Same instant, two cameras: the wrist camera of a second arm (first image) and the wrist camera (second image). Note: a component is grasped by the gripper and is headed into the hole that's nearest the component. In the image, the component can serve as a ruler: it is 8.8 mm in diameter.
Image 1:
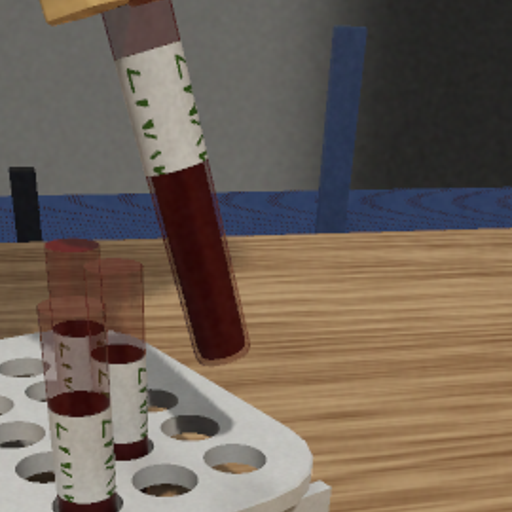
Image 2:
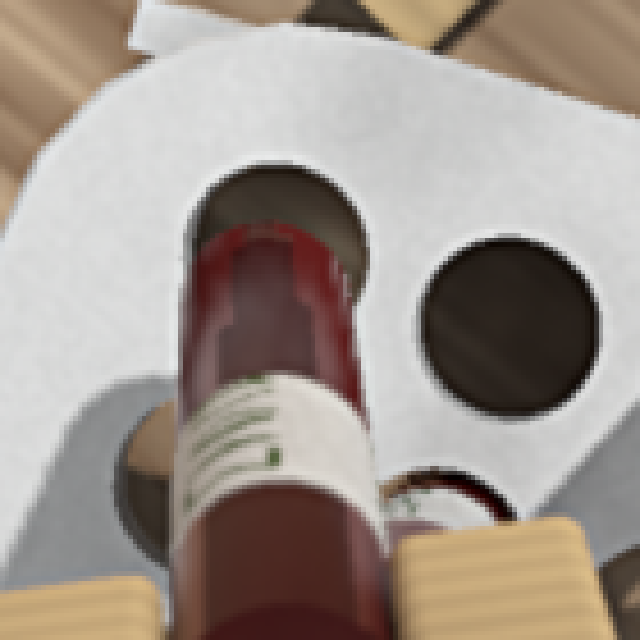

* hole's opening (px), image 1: (234, 458)
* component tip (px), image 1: (224, 355)
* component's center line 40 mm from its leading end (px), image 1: (149, 60)
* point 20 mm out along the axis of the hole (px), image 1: (239, 343)
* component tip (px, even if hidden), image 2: (265, 299)
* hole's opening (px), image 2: (275, 256)
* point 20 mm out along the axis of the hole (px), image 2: (223, 272)
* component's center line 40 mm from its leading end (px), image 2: (280, 572)
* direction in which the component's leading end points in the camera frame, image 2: [-0.12, -0.35, 0.93]
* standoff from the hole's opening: 18 mm
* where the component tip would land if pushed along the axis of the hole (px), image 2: (309, 282)
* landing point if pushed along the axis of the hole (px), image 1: (221, 459)
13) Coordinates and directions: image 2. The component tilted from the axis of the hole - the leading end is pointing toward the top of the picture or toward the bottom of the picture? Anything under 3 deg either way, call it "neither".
up
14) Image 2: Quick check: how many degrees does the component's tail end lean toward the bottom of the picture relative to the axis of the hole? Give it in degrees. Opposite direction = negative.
+13
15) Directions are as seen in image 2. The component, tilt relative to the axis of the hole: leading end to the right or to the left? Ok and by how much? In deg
left, 8 deg
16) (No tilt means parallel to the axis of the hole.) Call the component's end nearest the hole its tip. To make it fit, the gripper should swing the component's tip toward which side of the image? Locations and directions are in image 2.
Right
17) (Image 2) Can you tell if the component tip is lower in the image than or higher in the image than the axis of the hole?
lower
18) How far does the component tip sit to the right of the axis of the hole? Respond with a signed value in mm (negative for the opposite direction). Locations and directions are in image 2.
+2
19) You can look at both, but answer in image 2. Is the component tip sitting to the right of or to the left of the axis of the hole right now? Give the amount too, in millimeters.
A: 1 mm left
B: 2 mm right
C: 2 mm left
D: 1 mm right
B
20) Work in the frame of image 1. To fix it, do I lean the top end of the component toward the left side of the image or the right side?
Right side
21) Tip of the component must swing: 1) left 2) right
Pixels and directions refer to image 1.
1
